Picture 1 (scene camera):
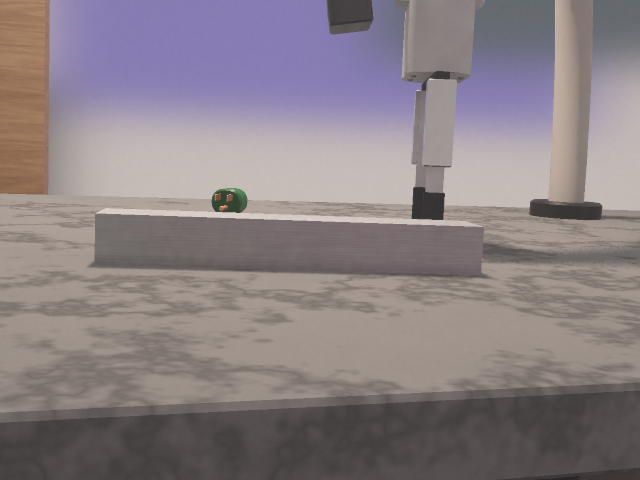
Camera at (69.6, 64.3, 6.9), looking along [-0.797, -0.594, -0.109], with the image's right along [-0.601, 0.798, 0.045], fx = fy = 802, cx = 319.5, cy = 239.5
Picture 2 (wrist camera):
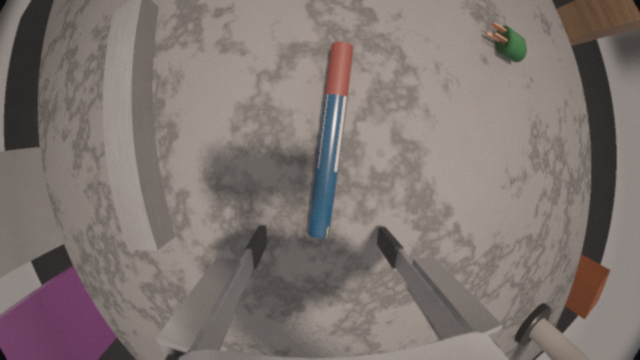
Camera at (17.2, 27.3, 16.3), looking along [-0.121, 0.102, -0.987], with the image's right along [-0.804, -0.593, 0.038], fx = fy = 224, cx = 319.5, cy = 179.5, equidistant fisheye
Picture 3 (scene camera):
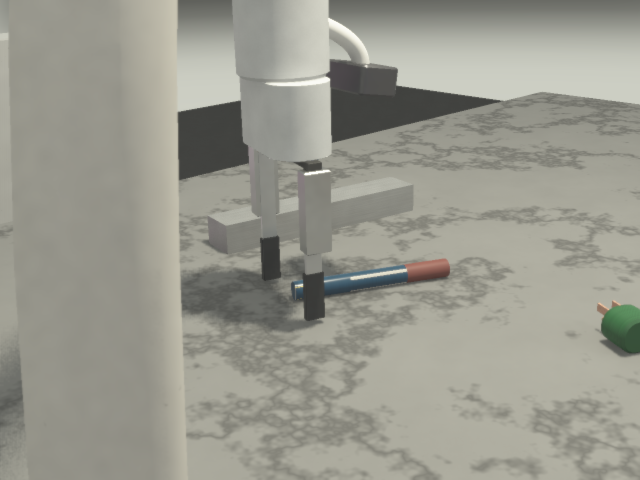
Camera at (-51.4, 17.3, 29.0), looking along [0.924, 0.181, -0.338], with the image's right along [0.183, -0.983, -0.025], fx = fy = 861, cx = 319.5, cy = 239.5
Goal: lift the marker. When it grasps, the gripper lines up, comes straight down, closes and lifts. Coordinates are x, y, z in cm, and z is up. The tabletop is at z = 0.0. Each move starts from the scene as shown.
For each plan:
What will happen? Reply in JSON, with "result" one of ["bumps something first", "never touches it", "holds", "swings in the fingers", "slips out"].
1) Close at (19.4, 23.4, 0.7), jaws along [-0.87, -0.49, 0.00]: {"result": "holds"}
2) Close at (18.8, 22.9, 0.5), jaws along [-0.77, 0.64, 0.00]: {"result": "bumps something first"}
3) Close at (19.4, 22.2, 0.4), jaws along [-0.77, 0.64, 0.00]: {"result": "bumps something first"}
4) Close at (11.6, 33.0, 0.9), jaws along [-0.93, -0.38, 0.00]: {"result": "never touches it"}
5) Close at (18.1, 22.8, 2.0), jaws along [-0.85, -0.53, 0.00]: {"result": "never touches it"}
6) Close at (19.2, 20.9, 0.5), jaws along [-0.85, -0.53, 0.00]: {"result": "holds"}
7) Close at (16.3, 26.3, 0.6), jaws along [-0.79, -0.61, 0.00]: {"result": "holds"}
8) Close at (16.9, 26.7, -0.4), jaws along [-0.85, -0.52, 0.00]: {"result": "bumps something first"}
